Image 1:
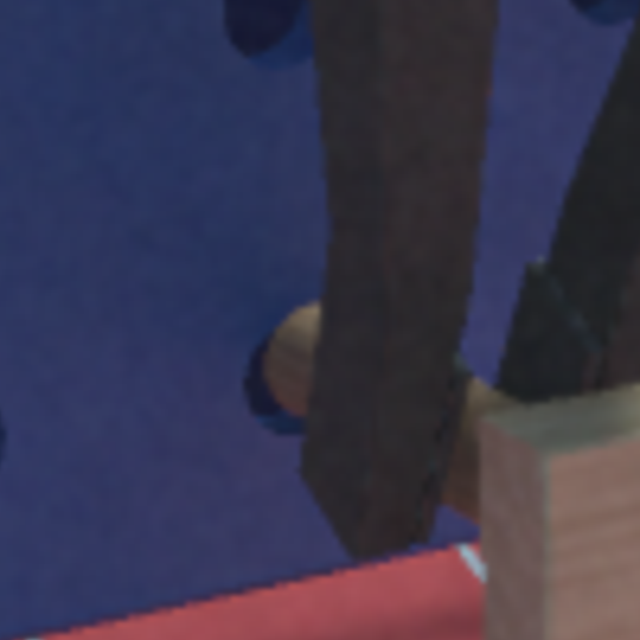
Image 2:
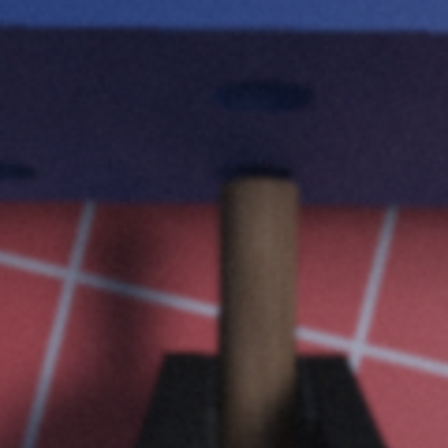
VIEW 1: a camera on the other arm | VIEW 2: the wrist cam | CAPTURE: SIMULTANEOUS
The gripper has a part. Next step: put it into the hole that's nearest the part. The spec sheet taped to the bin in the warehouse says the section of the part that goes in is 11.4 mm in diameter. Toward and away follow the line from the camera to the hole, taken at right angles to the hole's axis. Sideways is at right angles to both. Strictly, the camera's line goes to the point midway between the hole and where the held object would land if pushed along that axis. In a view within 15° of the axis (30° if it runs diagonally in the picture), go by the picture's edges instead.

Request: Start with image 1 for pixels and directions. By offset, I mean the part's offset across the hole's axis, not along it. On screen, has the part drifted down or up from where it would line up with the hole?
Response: Up

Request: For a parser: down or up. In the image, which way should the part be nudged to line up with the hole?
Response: down

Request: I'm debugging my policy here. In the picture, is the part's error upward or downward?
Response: Upward
